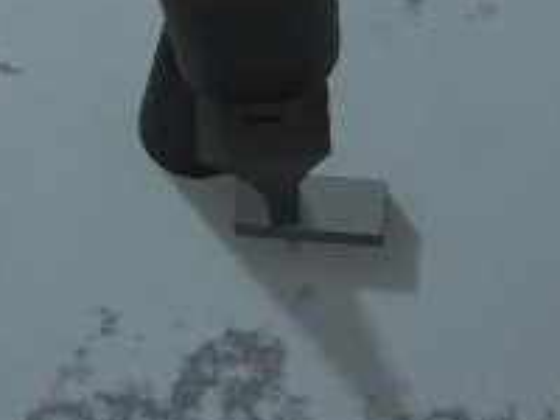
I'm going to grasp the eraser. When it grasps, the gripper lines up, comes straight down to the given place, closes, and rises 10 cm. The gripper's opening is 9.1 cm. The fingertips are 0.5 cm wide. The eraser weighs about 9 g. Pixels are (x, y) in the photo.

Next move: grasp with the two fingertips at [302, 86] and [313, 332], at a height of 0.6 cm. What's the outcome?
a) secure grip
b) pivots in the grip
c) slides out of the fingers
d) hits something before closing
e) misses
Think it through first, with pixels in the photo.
Way in: clear.
The fingers overlap it by 0.5 cm from their tips.
Width at the pads: 2.0 cm
Once gripped, the pads press on it about 10° from head-on.
Weight: about 9 g
Center of mass: [311, 208], 0.1 cm horizontally from the middle of where it's gripped
The pads can hold that.
Answer: a
